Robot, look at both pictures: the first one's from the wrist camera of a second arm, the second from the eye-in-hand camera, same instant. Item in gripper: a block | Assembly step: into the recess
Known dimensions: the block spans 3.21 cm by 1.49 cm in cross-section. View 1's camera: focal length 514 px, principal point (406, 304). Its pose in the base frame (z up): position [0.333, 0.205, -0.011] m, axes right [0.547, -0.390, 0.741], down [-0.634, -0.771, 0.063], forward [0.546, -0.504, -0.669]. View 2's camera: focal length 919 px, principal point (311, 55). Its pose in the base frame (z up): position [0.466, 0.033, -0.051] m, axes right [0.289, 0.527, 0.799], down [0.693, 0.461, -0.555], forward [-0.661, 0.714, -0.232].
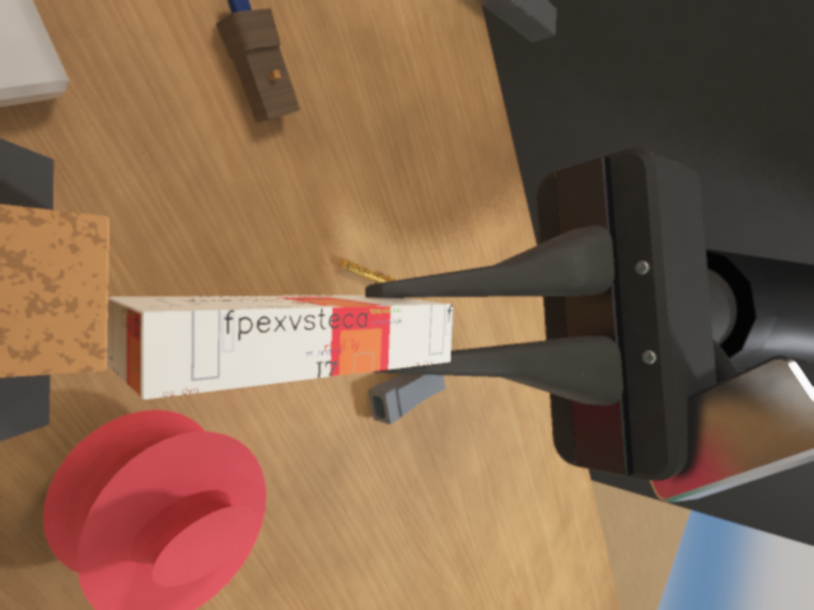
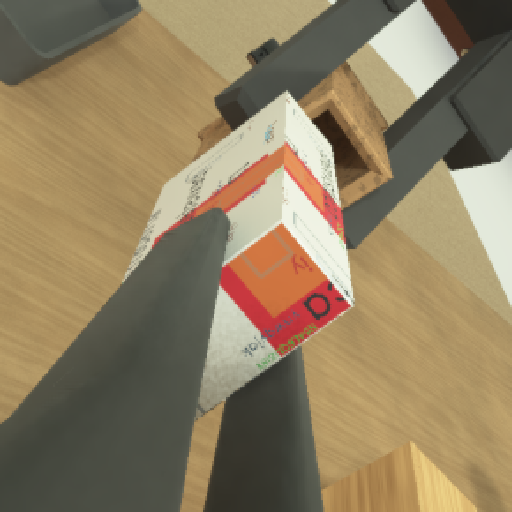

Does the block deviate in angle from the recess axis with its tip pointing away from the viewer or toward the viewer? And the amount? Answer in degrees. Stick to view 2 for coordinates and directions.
0°

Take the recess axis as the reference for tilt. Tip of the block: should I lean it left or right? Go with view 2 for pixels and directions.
Right.

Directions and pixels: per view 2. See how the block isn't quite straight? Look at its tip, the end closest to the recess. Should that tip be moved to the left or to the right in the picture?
Right

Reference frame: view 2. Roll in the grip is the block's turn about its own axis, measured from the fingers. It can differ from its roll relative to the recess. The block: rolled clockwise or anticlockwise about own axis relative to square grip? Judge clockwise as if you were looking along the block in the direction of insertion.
anticlockwise

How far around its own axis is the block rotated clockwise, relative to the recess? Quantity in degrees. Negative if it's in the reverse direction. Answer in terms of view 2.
-4

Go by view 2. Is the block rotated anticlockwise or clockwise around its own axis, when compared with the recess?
anticlockwise

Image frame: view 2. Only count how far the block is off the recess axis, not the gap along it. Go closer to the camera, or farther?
Farther.

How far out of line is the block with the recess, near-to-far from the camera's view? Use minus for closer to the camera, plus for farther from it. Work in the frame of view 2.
-4.7 mm
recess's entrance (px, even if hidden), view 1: (84, 293)
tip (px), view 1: (121, 342)
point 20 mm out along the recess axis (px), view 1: (197, 295)
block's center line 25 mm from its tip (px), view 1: (247, 335)
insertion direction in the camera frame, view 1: [-0.75, -0.01, -0.66]
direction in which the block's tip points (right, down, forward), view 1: [-0.77, 0.02, -0.64]
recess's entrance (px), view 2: (284, 184)
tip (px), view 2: (247, 164)
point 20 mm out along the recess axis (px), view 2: (279, 216)
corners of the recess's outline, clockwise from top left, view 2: (198, 195), (328, 111), (371, 173), (241, 256)
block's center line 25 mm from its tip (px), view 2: (241, 206)
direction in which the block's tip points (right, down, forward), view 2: [-0.02, -0.18, 0.98]
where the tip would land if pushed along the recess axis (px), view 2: (250, 155)
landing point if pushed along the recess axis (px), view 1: (80, 343)

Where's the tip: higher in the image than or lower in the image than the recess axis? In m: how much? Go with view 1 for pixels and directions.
0.0092 m lower

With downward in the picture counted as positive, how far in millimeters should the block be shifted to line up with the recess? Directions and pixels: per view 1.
-9.2 mm
